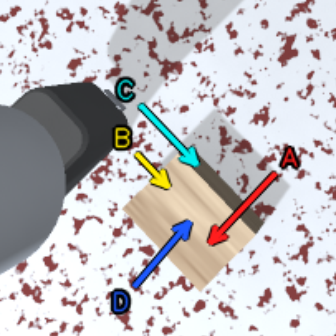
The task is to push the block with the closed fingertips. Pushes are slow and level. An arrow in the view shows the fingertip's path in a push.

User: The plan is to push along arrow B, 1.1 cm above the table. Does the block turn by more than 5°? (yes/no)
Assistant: no
